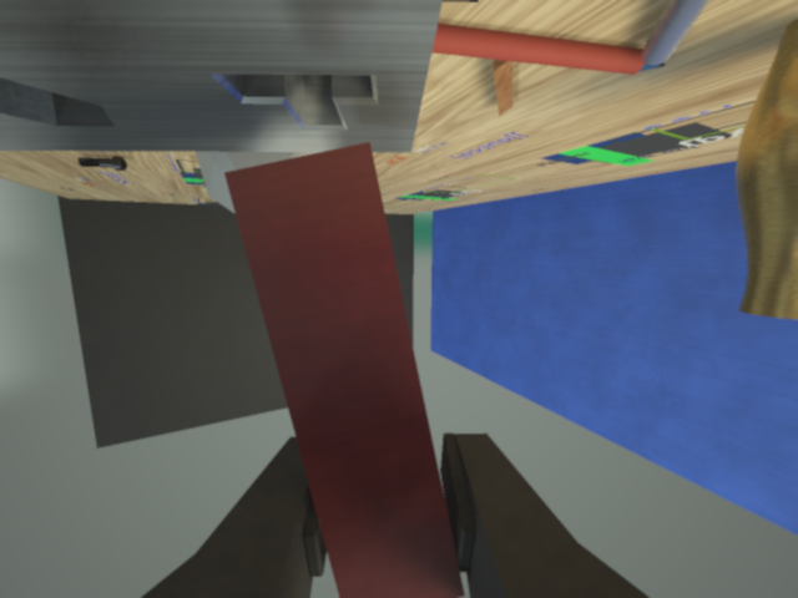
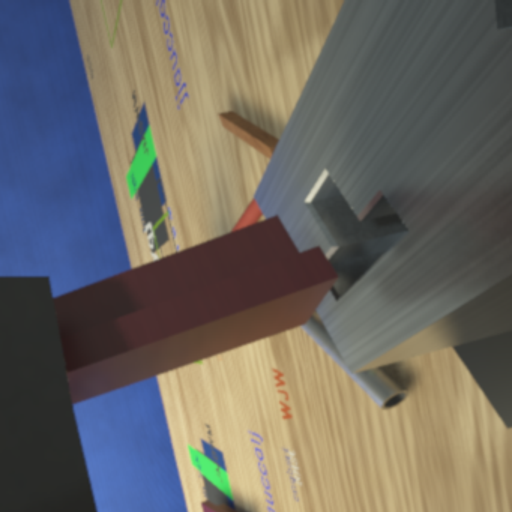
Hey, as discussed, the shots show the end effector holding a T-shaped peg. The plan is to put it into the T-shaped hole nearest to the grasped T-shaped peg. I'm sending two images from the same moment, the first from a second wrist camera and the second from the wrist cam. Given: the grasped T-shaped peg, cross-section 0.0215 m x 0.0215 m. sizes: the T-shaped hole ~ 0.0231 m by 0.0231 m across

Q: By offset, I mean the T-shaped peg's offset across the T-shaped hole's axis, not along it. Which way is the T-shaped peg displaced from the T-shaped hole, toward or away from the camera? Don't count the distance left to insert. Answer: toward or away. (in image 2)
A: toward
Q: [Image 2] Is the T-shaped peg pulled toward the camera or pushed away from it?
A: pulled
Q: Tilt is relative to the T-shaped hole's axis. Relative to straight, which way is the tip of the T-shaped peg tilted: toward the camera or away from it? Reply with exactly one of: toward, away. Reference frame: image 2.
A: toward
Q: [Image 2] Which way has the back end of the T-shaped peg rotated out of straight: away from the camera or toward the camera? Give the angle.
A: Away from the camera, 10°
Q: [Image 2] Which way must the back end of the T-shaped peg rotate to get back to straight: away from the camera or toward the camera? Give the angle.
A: Toward the camera, 10°
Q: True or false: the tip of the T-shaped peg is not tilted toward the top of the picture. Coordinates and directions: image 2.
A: False
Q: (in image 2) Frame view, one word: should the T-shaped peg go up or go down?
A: up
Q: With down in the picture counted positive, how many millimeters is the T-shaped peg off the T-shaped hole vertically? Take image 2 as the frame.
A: 5 mm
